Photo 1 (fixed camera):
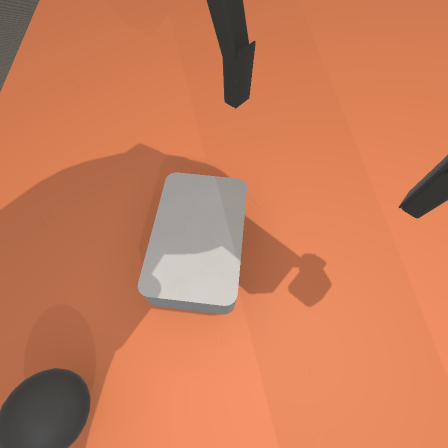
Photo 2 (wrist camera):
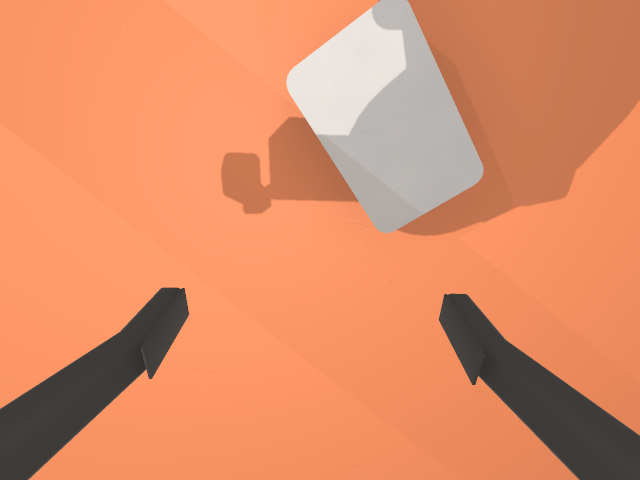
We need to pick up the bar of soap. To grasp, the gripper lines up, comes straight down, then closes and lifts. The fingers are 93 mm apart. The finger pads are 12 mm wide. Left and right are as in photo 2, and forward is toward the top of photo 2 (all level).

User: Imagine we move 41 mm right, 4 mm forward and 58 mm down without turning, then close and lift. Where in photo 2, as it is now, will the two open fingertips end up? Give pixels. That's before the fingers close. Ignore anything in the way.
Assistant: [306, 230] and [484, 234]

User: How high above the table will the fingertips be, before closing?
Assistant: 20 mm

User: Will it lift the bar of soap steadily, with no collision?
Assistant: No
